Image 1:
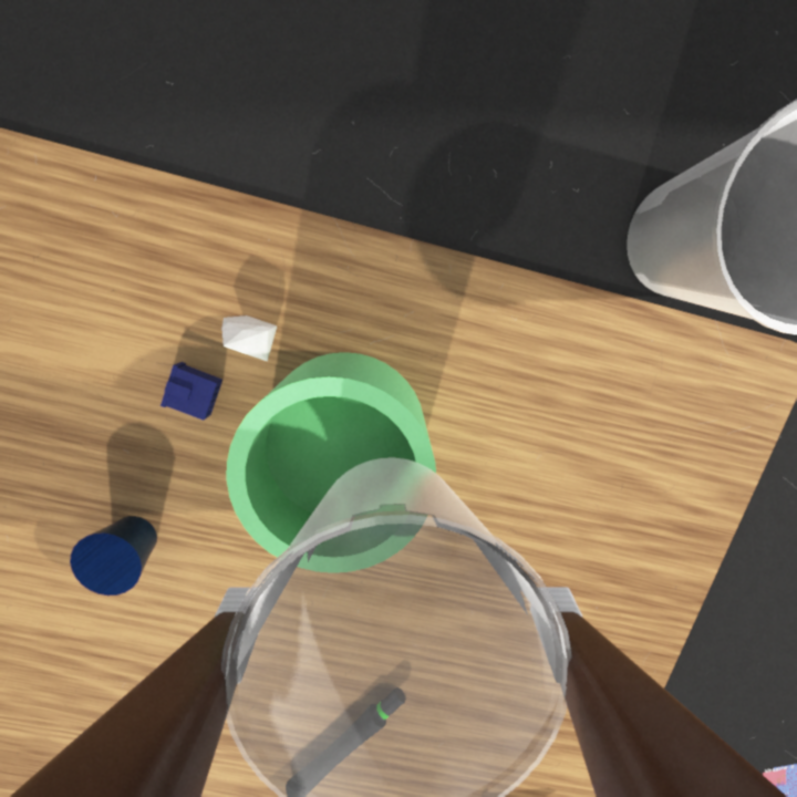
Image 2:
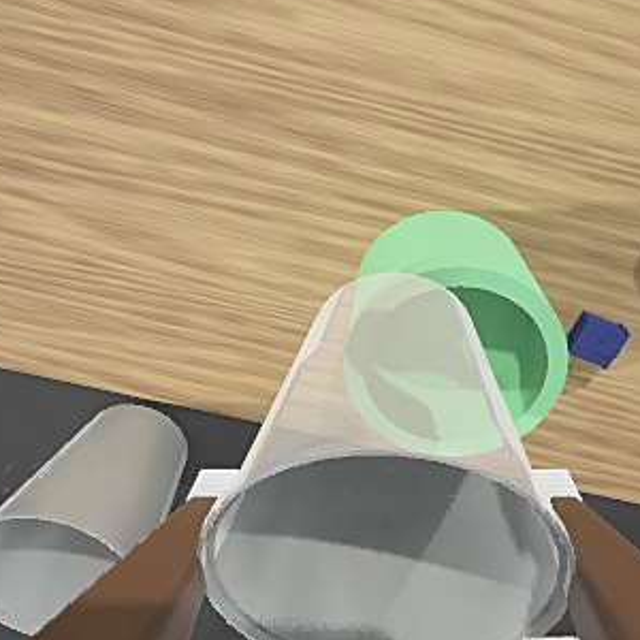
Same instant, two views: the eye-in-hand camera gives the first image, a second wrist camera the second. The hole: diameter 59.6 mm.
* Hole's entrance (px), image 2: (455, 369)
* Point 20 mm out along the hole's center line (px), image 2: (462, 409)
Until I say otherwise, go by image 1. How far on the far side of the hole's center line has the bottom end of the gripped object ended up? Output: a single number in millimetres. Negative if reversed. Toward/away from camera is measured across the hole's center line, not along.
11.4
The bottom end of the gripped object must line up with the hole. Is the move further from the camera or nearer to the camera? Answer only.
Nearer
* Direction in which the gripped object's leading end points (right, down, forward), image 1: [-0.04, -0.15, 0.99]
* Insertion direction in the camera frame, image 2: [0.02, -0.39, 0.92]
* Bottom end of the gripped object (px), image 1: (390, 527)
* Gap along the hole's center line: 7.3 mm
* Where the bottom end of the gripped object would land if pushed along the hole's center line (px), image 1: (389, 517)
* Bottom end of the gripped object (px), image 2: (393, 342)
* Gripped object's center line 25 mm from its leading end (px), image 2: (391, 400)
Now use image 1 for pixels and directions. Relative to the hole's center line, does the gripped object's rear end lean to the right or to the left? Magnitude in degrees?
Right, 1°
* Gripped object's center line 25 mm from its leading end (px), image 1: (392, 563)
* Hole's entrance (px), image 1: (332, 480)
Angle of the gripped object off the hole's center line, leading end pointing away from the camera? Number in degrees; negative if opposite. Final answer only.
5
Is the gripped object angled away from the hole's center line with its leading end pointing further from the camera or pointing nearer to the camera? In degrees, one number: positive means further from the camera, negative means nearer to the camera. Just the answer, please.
5
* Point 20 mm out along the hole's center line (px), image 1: (324, 506)
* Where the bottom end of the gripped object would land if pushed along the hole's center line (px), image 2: (393, 330)
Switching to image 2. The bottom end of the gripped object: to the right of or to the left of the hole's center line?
Left
